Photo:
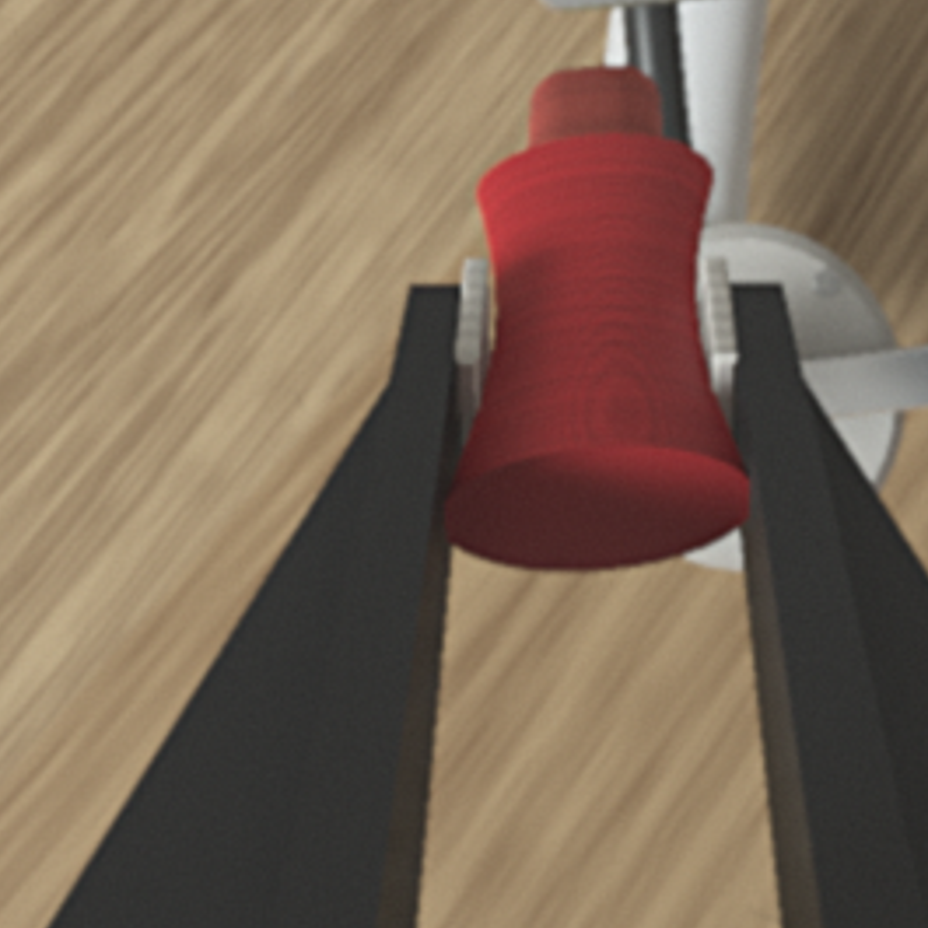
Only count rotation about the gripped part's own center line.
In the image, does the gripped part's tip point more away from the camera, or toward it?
Away

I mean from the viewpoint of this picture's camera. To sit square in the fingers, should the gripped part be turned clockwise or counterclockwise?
Clockwise

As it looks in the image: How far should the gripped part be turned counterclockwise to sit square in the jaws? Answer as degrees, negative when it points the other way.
-5.9

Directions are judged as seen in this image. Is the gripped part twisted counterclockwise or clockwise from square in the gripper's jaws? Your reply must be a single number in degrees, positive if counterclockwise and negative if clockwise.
5.9
